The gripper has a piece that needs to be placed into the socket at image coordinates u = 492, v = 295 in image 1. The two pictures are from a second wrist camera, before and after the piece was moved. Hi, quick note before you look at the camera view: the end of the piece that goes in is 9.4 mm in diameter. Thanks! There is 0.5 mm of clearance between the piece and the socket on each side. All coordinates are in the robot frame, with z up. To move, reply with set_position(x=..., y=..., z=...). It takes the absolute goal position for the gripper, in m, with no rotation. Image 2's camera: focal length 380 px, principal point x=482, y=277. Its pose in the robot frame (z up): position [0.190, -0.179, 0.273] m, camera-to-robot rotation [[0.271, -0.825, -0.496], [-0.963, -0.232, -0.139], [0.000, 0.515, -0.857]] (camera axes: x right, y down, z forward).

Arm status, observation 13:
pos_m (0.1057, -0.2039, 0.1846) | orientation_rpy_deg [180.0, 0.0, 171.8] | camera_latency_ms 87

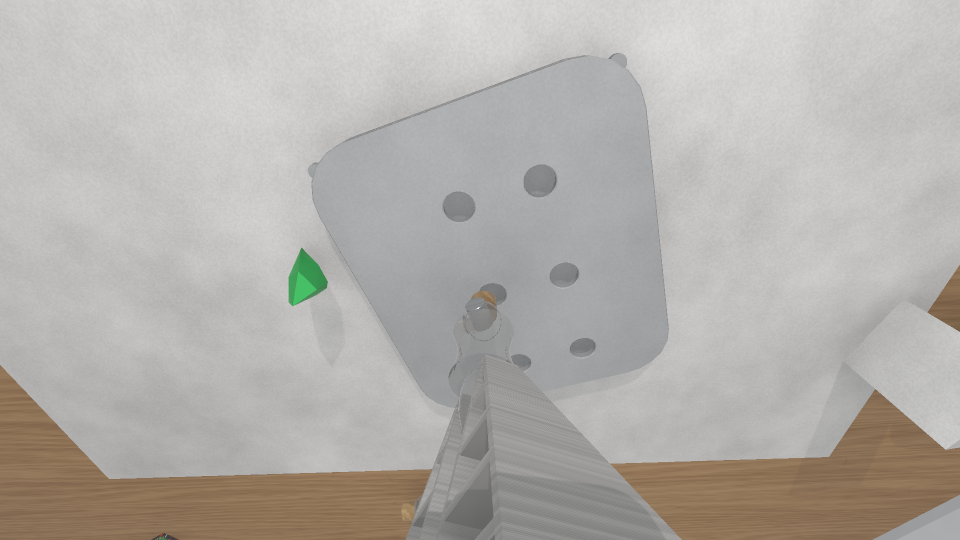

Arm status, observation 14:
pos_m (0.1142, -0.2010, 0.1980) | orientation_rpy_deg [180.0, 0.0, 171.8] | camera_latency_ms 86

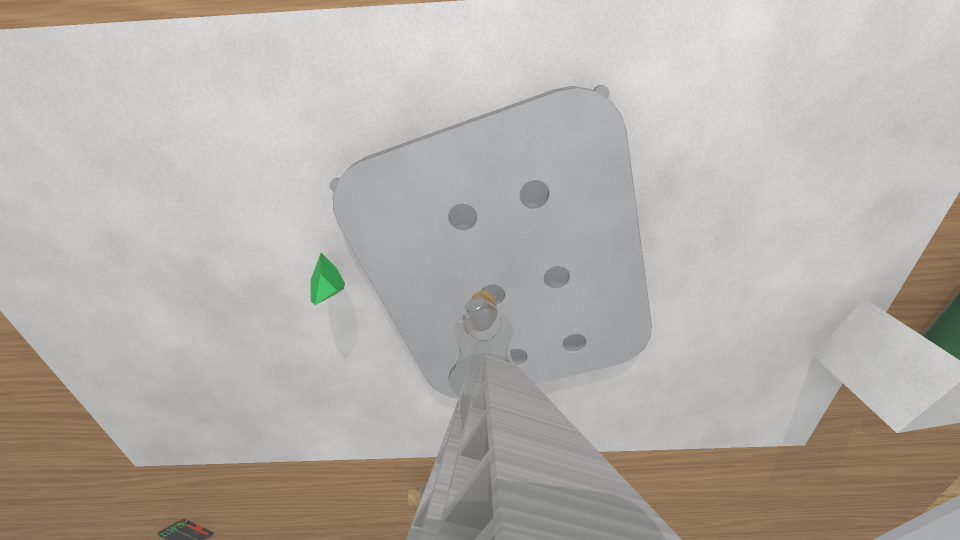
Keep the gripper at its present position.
set_position(x=0.1142, y=-0.2010, z=0.1980)

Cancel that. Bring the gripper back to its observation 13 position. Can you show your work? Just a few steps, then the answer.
Now at (0.1142, -0.2010, 0.1980)
Move by (-0.0085, -0.0029, -0.0134)
x: 0.1142 - 0.0085 = 0.1057
y: -0.2010 - 0.0029 = -0.2039
z: 0.1980 - 0.0134 = 0.1846
Answer: set_position(x=0.1057, y=-0.2039, z=0.1846)

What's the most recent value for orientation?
[180.0, 0.0, 171.8]
